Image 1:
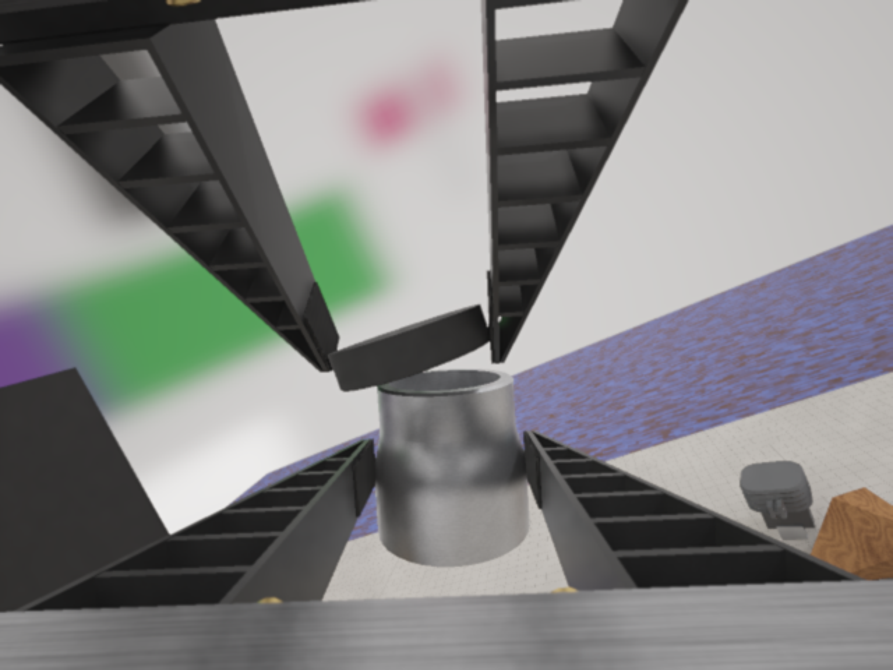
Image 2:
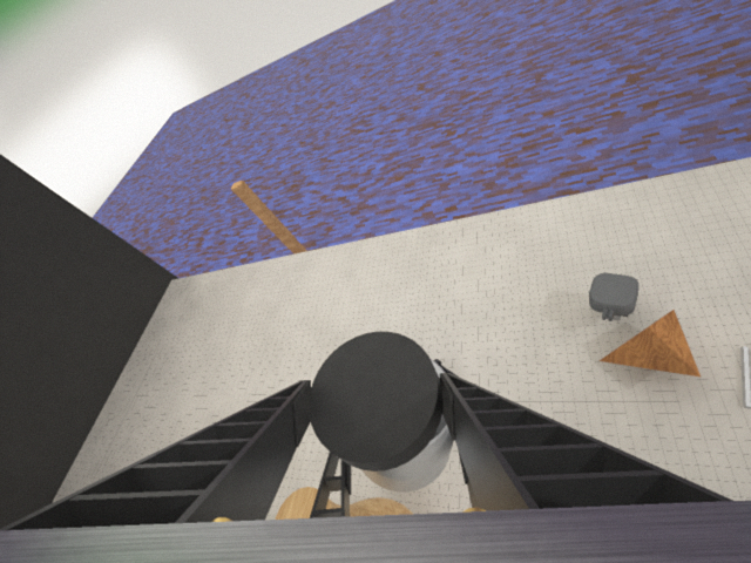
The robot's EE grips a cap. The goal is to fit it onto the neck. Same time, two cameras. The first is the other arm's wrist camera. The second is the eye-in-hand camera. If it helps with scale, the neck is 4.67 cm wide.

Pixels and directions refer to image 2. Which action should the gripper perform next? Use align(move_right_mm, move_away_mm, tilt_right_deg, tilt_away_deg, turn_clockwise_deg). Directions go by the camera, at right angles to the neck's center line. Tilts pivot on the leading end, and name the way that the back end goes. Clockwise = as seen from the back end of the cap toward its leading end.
align(8.6, 5.2, 15, 1, 0)
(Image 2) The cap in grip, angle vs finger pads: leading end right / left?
right
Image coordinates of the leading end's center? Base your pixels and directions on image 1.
[416, 363]
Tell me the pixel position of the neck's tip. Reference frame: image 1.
[444, 379]
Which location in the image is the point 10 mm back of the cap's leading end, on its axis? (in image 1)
[407, 334]
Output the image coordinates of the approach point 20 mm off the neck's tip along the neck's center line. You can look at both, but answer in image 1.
[441, 321]
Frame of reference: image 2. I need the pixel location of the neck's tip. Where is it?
[400, 395]
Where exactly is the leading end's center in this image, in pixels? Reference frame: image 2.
[380, 401]
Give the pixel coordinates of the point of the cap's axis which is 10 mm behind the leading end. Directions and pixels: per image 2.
[372, 392]
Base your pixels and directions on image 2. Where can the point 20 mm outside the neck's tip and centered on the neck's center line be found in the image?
[399, 373]
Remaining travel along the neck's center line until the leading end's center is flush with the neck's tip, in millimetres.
7 mm
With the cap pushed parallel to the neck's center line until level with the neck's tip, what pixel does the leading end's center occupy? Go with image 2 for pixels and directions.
[380, 408]
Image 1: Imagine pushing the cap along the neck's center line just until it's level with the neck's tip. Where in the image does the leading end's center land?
[418, 383]
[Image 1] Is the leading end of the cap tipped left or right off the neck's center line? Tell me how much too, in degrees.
15° right
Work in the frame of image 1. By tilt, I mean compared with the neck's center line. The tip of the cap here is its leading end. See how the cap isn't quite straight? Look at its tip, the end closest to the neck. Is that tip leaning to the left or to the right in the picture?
Right
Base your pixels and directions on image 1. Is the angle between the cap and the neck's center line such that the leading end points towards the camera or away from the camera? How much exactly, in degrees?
1° towards
